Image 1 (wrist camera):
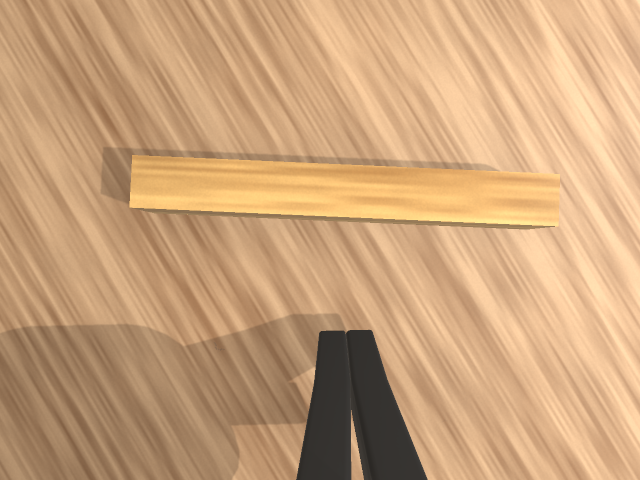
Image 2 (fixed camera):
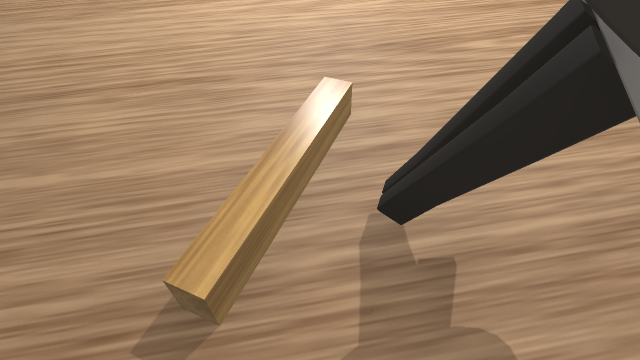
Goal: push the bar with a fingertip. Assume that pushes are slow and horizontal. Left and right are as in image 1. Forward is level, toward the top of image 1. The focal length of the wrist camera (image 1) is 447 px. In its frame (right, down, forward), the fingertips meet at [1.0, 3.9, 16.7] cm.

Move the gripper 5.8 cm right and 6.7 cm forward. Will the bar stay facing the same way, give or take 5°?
No

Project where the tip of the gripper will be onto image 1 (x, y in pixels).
[498, 166]
